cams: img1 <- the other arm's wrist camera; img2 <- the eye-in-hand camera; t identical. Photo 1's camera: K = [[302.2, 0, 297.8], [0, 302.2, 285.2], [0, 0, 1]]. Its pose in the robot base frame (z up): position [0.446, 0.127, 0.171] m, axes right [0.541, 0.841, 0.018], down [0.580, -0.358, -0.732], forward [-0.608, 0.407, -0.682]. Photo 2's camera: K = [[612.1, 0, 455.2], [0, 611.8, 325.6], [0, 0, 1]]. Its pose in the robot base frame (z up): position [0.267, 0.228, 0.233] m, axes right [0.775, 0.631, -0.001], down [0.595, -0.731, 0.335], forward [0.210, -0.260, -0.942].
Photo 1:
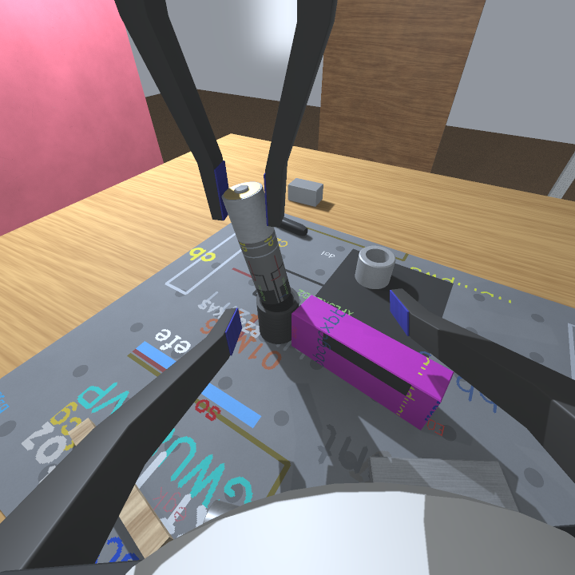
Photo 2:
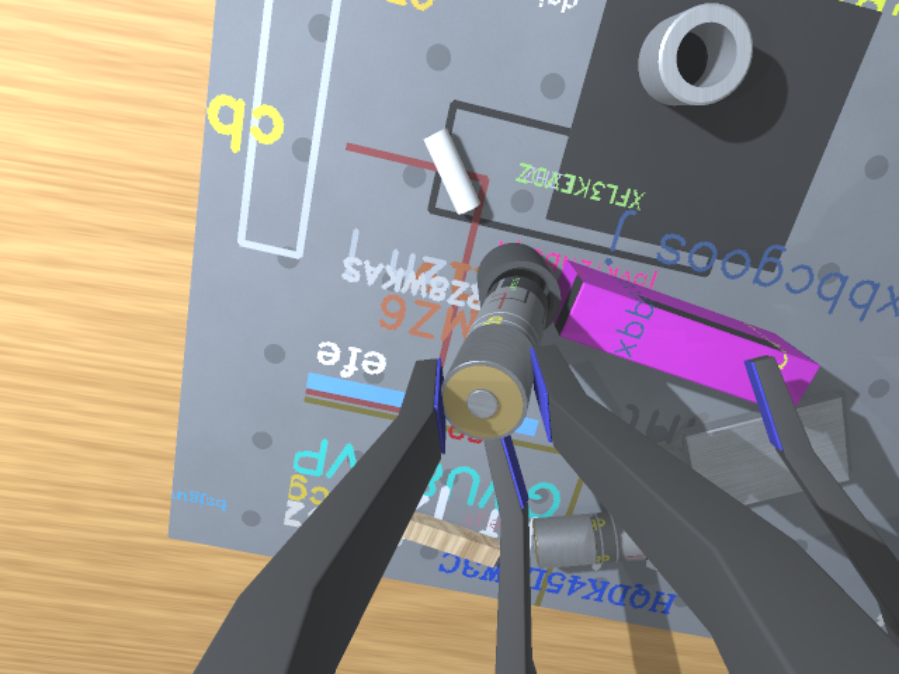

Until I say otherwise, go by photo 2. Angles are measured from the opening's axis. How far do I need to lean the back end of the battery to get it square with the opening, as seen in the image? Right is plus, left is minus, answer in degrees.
12°
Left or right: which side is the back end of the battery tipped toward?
Left
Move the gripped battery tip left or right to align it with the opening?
Right
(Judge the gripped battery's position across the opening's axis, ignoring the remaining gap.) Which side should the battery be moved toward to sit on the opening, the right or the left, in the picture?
right
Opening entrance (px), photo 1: (277, 298)
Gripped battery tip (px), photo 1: (275, 293)
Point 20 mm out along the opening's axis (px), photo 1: (276, 275)
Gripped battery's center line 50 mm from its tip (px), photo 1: (253, 225)
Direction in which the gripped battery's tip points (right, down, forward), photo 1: [0.19, 0.74, 0.64]
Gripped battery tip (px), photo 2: (516, 305)
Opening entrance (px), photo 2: (520, 300)
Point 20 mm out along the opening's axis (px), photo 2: (526, 319)
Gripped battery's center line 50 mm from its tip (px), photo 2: (495, 366)
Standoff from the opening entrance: 5 mm
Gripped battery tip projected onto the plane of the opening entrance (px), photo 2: (515, 301)
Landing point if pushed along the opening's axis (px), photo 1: (275, 298)
